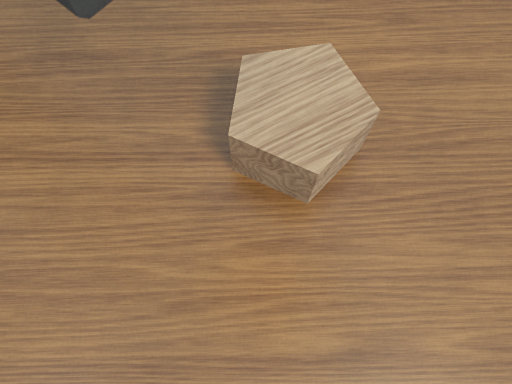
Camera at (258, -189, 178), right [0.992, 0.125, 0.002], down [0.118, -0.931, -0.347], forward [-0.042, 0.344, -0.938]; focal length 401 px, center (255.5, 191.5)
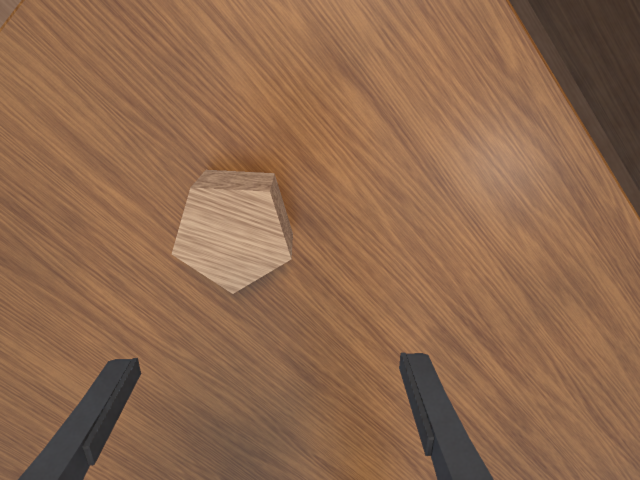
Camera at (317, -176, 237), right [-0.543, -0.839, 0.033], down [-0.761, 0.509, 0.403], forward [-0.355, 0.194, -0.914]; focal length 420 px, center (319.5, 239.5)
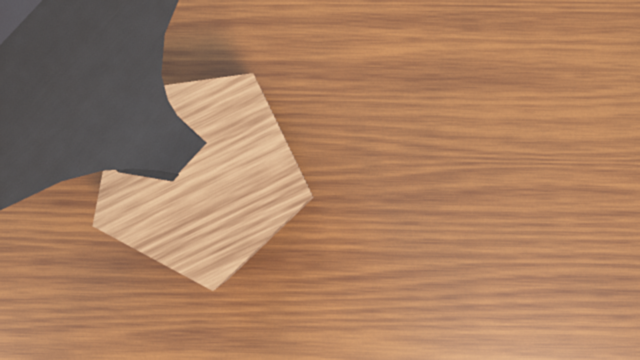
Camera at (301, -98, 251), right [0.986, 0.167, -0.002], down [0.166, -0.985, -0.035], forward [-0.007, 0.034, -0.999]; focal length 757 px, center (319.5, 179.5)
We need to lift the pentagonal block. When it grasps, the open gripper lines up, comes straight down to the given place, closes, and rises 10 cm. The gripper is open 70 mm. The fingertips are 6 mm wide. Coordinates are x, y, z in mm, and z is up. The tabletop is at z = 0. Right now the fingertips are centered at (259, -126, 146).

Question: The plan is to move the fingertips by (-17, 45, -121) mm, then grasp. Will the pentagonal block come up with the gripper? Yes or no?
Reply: No
